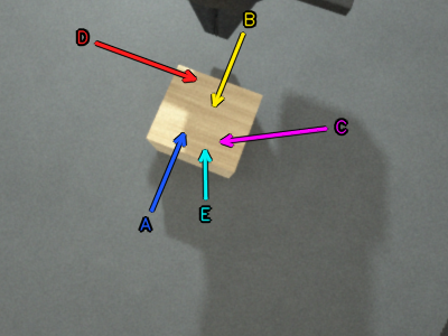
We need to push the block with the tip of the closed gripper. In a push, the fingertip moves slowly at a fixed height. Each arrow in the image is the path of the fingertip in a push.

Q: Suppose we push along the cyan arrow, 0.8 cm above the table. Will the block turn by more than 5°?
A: No.

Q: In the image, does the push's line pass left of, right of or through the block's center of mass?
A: Through it

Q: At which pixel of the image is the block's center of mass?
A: (205, 124)

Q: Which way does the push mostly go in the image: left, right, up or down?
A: up

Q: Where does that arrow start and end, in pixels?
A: From (205, 198) to (205, 151)
